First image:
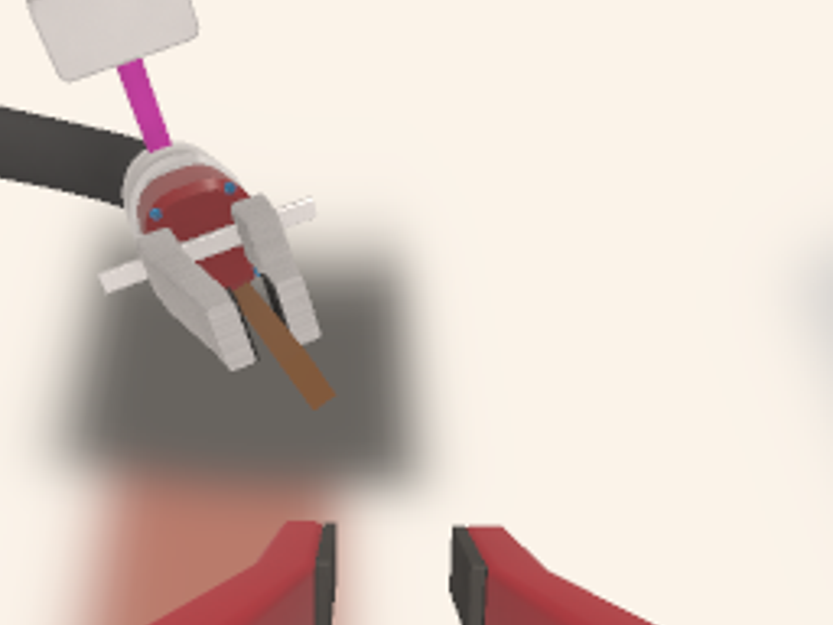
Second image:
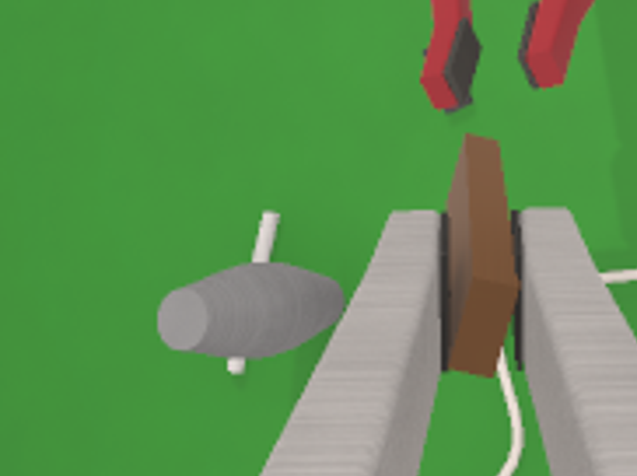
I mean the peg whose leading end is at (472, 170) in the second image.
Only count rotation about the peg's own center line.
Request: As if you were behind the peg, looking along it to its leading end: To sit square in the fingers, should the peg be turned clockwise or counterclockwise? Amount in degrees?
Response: 15° counterclockwise

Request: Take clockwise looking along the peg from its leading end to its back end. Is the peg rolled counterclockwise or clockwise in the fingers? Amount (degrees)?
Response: 15° counterclockwise
